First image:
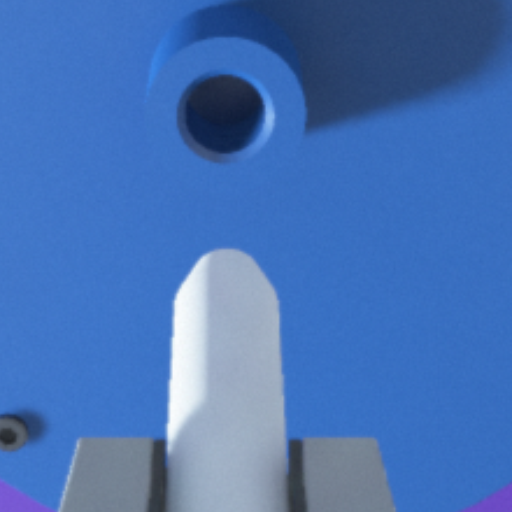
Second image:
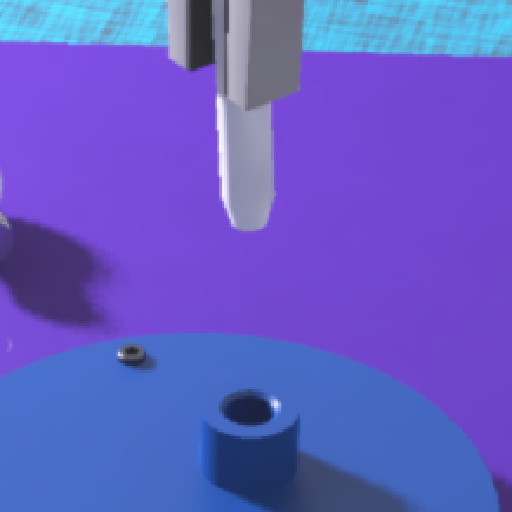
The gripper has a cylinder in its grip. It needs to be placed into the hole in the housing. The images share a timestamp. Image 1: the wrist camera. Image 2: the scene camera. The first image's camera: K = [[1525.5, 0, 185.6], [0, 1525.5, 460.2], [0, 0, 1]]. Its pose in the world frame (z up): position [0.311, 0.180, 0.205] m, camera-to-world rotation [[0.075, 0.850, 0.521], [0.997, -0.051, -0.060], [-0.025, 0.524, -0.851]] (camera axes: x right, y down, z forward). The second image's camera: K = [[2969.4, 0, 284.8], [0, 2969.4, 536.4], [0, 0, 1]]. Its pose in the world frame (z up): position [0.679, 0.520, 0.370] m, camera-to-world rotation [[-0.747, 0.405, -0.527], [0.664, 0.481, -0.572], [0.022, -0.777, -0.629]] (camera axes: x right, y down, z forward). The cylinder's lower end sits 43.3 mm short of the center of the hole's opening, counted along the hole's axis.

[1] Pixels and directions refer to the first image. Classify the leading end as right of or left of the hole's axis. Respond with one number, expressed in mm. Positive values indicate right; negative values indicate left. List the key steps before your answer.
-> Leading end at (226, 279), hole at (225, 117)
Gap along the axis ≈ 43.3 mm
Pushed straight in, it lands at (227, 126)
Its miss has a component of 2.3 px right
Scale that way ≈ 8.37 px/mm
Offset = 2.3 / 8.37 = 0.3 mm
Answer: +0.3

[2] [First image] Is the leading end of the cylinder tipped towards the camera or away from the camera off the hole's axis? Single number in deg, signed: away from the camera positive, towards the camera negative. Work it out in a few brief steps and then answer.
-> If it were straight, the cylinder would be seen about 25° from end-on
It's seen about 29° from end-on
Its tail end leans 29 - 25 = 4° away from the camera, so its leading end points towards the camera
Answer: -4

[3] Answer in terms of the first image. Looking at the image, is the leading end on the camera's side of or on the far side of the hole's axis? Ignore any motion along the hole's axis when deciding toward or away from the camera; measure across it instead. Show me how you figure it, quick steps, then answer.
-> The first image: leading end at (226, 279), hole at (225, 117)
The second image: leading end at (249, 221), hole at (250, 407)
Let g be the gap along the axis, d the offset away from the first image's camera, and s the offset to the right in the first image
s ≈ 0.3 mm
In the first image it looks 15.1 mm out along the axis: 0.32 g + 0.95 d = 15.1
In the second image it looks 34.2 mm out along the axis: 0.8 g - 0.36 d - 0.47 s = 34.2
Solving: g = 43.5 mm, d = 1.2 mm
Answer: far side
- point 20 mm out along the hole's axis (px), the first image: (224, 178)
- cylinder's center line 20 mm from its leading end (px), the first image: (226, 392)
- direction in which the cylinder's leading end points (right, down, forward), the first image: [0.02, -0.58, 0.81]
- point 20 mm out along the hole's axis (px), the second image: (251, 322)
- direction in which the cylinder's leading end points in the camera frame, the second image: [0.03, 0.75, 0.66]
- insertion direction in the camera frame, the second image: [-0.02, 0.78, 0.63]
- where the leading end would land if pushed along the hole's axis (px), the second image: (246, 410)

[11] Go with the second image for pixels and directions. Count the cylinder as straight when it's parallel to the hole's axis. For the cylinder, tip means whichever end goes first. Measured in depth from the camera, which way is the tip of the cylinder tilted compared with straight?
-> Away from the camera

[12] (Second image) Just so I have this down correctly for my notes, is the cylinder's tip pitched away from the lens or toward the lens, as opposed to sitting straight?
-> Away

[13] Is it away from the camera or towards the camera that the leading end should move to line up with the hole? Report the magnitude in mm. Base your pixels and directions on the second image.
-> 0.9 mm away

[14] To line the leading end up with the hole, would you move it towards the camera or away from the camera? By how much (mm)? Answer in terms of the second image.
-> 0.9 mm away

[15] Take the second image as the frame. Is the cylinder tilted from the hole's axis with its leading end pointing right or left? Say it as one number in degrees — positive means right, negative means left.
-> +3

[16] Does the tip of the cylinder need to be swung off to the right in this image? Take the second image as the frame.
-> No.
